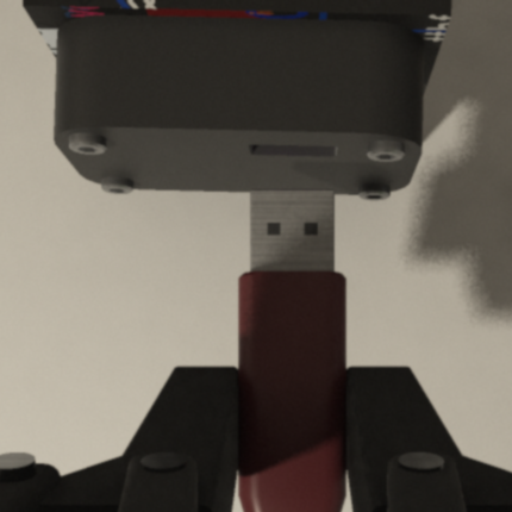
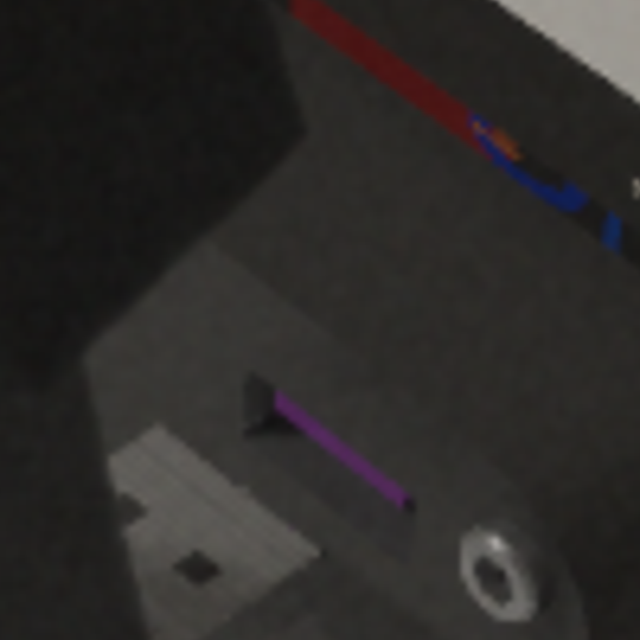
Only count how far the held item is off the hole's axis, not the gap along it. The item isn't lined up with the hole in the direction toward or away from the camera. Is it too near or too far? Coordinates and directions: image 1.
Too near
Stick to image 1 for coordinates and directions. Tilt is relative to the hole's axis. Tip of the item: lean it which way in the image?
Right
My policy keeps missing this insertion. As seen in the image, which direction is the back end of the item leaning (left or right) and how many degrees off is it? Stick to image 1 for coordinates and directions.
Right, 2 degrees
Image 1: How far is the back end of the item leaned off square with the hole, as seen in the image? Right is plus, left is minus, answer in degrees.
2°
